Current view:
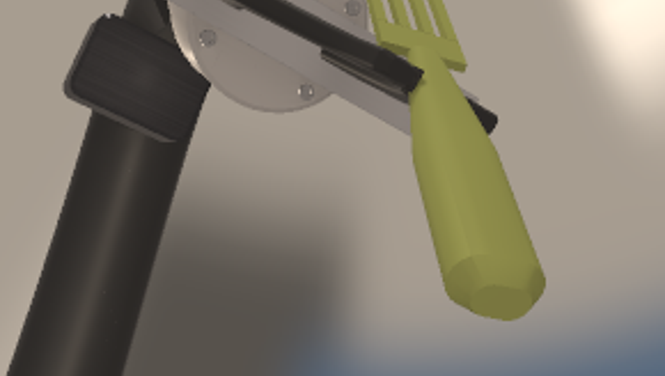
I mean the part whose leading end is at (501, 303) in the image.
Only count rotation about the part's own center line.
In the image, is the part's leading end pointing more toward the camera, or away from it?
toward
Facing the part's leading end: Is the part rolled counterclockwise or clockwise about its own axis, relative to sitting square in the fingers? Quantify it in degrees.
counterclockwise, 16 degrees
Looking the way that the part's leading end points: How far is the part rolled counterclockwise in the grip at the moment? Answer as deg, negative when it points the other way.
-16
